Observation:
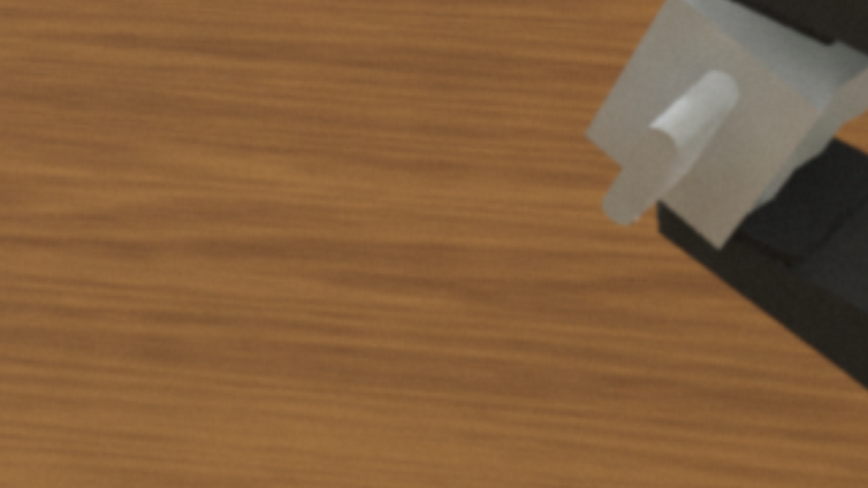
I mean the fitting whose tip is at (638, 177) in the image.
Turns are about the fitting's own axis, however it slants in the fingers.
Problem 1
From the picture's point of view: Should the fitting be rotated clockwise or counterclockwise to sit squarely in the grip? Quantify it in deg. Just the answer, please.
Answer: Counterclockwise, 20°

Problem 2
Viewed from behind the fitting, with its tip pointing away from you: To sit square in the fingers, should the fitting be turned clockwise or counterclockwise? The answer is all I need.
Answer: Clockwise

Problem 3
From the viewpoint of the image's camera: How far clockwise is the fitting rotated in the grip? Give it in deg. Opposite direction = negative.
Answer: 20
